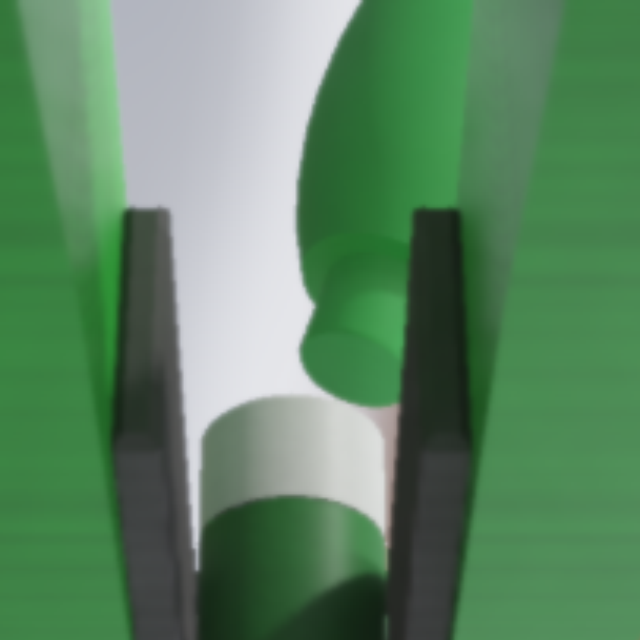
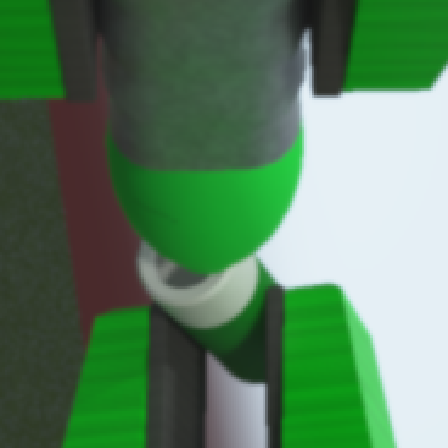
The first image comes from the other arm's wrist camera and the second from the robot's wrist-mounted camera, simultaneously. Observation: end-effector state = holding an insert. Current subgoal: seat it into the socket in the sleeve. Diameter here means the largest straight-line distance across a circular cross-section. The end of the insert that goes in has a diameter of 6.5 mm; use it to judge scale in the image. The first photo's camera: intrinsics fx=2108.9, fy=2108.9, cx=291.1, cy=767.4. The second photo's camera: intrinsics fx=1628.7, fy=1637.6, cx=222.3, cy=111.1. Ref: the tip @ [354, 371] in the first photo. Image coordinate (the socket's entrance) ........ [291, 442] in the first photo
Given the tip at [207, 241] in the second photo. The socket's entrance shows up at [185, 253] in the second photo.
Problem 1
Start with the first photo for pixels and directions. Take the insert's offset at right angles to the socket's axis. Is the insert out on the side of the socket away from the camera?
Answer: No
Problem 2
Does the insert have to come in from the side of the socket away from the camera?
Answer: No
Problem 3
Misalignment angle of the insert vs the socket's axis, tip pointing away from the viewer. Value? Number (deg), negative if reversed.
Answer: -0.5
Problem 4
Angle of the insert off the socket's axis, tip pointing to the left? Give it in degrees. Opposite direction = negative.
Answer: 18.1
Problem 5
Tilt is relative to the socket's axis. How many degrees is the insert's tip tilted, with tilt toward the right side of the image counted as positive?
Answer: -18.1°
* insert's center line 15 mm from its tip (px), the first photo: [434, 160]
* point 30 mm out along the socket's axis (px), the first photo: [291, 11]
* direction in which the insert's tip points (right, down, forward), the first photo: [-0.31, 0.86, -0.40]
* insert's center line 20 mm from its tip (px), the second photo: [205, 136]
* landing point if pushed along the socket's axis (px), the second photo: [221, 257]
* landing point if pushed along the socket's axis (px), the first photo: [355, 432]
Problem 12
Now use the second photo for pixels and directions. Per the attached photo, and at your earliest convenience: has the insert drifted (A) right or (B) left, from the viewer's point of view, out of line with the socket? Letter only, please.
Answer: A
